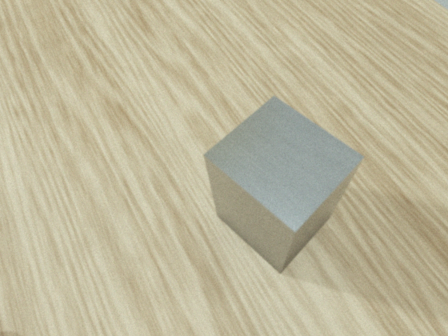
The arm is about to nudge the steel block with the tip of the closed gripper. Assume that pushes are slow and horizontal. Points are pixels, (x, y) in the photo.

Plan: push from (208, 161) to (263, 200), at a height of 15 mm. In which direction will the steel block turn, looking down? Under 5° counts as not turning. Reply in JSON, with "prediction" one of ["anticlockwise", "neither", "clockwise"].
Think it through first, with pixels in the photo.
In the photo, it goes mostly right.
The center of mass is at (277, 192). Projected to the push's height, it's at (274, 207).
The push's line passes through the center of mass.
Pushing right, through the center of mass, slides it with almost no turn.
Answer: {"prediction": "neither"}
